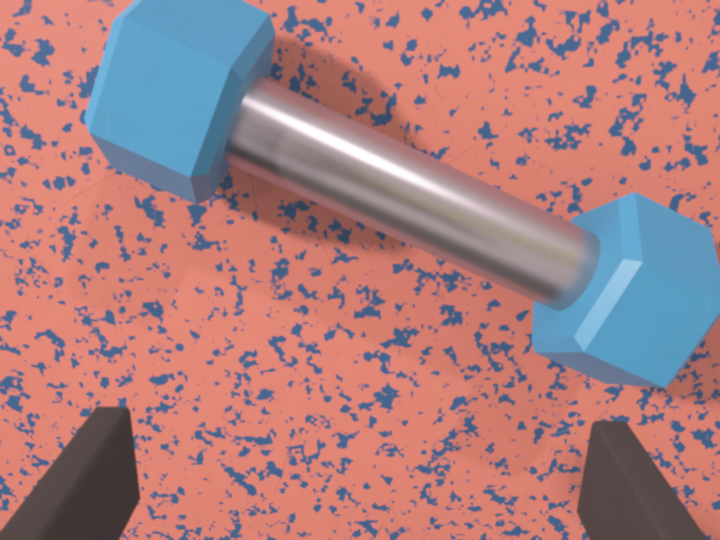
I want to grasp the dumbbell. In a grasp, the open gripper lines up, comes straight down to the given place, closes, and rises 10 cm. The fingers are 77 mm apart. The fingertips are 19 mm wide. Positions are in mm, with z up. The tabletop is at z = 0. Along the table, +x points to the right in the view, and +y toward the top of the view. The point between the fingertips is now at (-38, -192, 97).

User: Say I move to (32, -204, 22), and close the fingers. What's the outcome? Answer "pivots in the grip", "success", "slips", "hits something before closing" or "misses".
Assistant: pivots in the grip

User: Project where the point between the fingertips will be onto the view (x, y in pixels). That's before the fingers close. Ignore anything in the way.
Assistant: (602, 333)

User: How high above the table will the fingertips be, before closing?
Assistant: 22 mm

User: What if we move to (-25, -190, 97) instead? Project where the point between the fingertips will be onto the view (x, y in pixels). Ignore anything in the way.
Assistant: (437, 444)

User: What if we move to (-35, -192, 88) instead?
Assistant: (378, 425)

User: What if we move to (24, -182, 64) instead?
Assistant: (646, 324)
